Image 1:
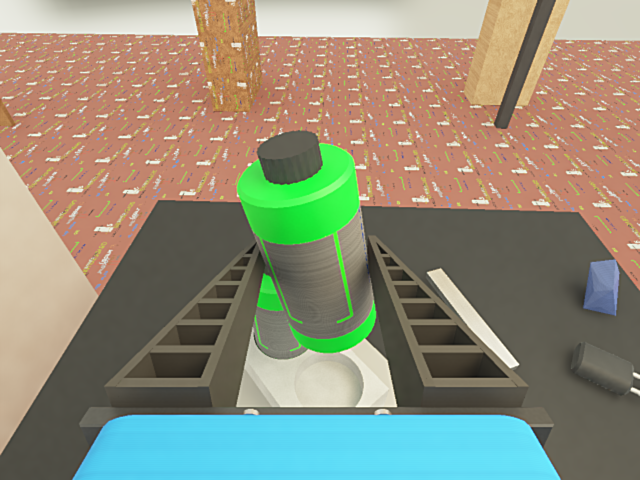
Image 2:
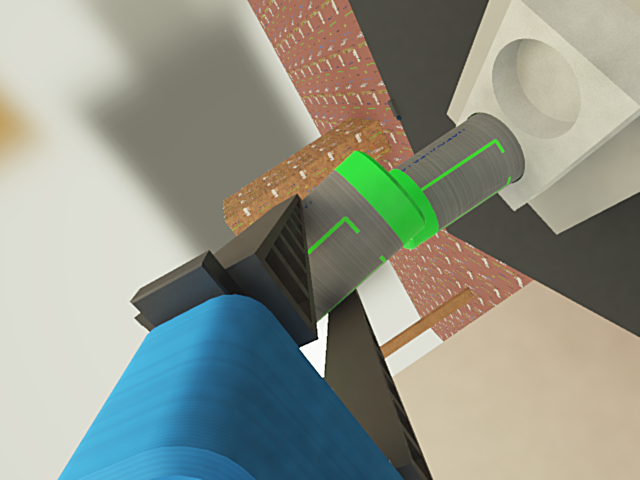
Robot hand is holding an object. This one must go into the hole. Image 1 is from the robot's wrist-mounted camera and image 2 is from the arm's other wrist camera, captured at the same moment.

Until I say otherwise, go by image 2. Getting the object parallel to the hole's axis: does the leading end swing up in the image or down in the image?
down
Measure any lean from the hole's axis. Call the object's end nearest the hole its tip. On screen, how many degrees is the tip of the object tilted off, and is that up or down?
9°, up
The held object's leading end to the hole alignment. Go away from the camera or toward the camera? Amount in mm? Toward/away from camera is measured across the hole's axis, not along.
2 mm away
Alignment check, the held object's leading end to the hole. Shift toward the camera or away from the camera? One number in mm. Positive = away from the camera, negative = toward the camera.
2
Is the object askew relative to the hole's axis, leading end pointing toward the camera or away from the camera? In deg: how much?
7° toward
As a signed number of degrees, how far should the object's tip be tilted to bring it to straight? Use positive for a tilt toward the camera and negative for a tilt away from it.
-7°
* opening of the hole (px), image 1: (328, 382)
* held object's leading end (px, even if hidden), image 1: (332, 317)
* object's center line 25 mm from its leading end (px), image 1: (325, 291)
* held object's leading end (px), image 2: (391, 187)
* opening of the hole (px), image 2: (531, 92)
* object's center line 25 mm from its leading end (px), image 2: (355, 219)
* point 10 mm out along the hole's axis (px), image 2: (516, 102)
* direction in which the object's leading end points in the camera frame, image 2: [0.73, -0.67, -0.11]
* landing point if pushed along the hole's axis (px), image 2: (535, 91)
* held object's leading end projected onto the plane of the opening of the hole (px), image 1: (329, 385)
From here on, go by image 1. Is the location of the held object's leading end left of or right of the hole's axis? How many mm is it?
0 mm
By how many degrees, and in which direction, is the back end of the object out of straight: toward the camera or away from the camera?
3°, away from the camera
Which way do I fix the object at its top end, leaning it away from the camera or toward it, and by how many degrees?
Toward the camera, 3°
